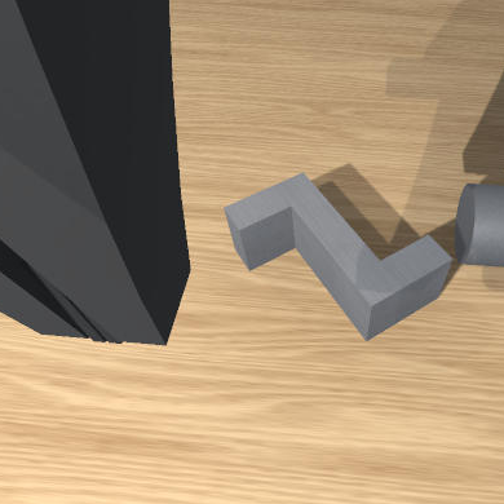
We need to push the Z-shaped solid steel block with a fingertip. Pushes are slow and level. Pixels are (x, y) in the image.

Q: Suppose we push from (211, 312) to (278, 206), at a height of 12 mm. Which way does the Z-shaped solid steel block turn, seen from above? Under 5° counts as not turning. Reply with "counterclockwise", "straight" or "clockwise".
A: clockwise
